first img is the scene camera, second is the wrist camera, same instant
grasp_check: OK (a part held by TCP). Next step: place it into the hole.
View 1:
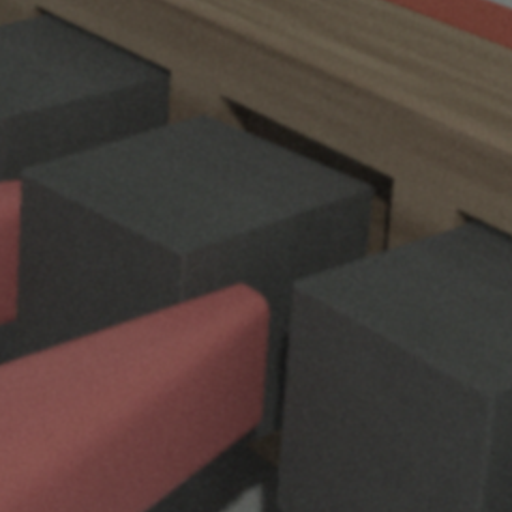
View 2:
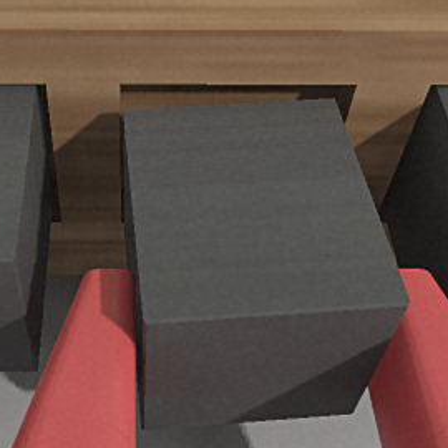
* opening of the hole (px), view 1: (293, 248)
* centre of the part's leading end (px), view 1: (278, 252)
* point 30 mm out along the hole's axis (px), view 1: (75, 318)
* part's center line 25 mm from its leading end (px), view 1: (110, 313)
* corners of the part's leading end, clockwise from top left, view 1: (206, 113), (375, 186), (354, 396), (192, 310)
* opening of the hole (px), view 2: (226, 160)
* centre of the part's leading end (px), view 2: (220, 171)
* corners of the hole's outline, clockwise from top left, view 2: (119, 83), (357, 84), (313, 223), (121, 222)
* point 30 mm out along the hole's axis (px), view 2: (251, 386)
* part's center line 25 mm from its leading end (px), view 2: (257, 352)
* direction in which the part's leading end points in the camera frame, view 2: [-0.08, -0.73, 0.68]
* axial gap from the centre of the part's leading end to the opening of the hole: 1.3 mm
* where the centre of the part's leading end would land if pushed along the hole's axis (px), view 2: (219, 163)
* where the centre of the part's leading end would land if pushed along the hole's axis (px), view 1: (287, 249)

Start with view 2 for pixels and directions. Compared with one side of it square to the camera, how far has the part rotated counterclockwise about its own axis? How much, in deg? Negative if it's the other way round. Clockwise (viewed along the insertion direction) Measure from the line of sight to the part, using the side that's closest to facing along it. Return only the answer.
-12

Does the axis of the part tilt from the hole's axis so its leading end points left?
yes

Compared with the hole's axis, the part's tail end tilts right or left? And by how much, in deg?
right, 5 degrees
